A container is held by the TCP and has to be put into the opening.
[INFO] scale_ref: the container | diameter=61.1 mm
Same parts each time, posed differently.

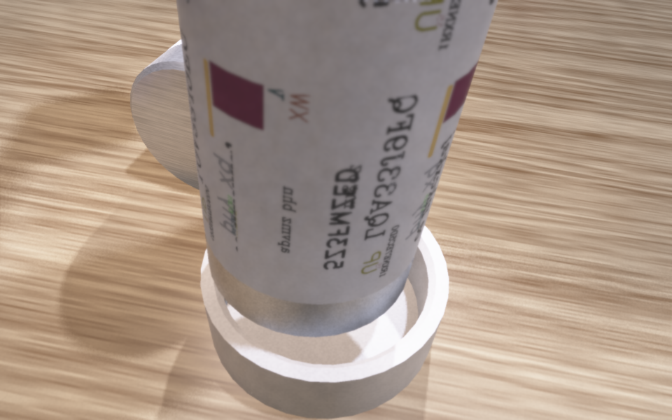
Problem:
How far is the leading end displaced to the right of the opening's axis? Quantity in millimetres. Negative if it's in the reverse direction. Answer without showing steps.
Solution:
-5.1
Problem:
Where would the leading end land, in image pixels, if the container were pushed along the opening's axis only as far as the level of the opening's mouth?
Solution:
[309, 264]

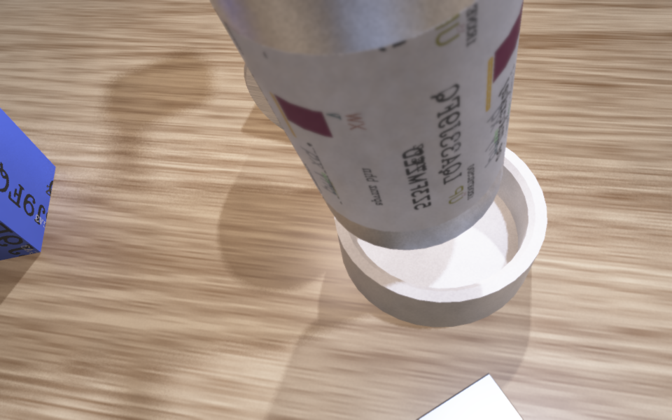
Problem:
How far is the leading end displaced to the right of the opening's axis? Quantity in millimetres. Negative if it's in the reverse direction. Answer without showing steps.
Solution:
-10.9
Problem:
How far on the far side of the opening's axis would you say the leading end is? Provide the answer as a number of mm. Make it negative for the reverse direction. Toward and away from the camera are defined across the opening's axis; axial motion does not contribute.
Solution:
0.1
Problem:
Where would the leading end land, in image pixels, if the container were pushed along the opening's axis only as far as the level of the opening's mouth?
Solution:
[408, 202]

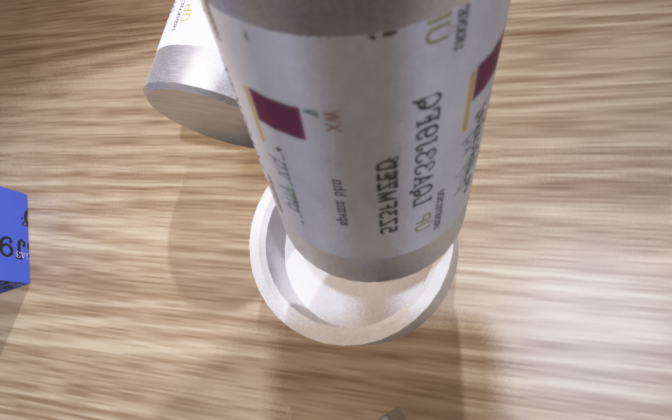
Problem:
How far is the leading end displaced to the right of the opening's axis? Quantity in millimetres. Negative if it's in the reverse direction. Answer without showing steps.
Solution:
13.8
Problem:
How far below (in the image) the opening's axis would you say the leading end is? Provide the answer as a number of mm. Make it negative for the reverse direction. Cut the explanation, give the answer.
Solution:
-7.9
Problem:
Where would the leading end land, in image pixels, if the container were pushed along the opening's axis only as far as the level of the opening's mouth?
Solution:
[381, 212]

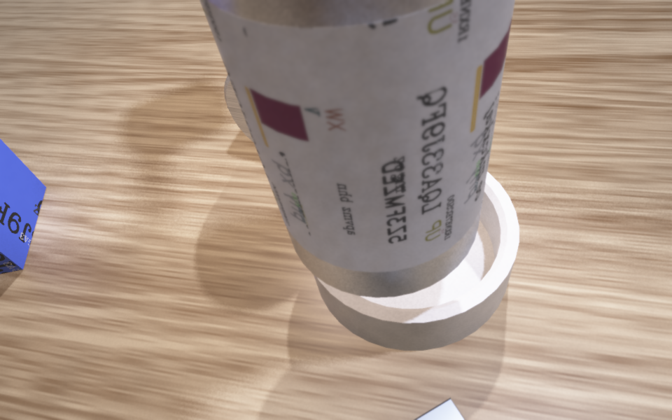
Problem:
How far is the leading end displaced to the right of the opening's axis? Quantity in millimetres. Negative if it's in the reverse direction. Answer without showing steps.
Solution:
-8.7
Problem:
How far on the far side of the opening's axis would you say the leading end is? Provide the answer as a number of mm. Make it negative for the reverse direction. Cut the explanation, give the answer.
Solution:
-9.5
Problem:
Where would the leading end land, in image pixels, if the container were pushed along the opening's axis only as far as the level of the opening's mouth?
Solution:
[385, 247]

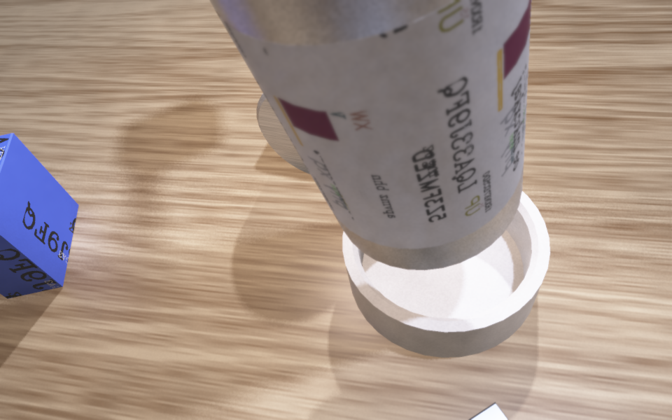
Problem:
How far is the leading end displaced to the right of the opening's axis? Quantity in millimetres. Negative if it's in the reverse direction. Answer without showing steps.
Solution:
-6.7
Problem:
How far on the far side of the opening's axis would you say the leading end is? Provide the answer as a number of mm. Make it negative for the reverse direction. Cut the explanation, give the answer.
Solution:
-2.7
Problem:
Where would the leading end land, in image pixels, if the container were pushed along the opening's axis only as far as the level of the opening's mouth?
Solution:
[424, 241]

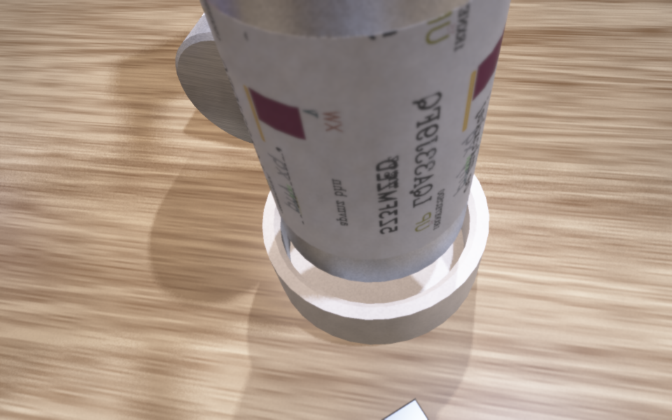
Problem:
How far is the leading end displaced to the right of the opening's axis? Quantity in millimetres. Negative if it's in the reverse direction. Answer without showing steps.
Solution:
0.0
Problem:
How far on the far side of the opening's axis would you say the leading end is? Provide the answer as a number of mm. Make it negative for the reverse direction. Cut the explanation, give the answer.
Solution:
0.0
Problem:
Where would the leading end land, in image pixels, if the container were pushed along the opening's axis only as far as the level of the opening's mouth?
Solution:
[372, 211]

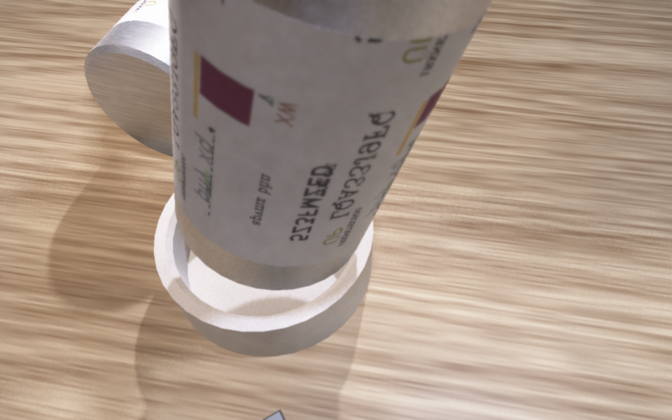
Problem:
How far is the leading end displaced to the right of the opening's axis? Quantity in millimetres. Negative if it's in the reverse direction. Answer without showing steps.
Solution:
4.5
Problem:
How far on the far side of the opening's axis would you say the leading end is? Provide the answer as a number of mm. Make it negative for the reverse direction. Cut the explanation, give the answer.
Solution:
-4.1
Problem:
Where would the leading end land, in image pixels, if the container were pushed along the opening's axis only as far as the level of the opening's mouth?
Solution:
[278, 232]

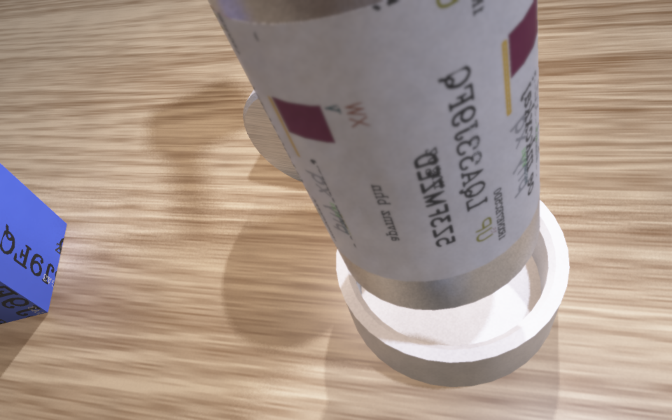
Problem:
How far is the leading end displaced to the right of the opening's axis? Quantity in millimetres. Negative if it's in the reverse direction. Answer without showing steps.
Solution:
-3.2
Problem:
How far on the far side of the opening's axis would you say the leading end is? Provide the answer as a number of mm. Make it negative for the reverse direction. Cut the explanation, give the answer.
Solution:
-2.3
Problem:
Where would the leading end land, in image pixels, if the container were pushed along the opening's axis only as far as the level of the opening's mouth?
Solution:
[437, 257]
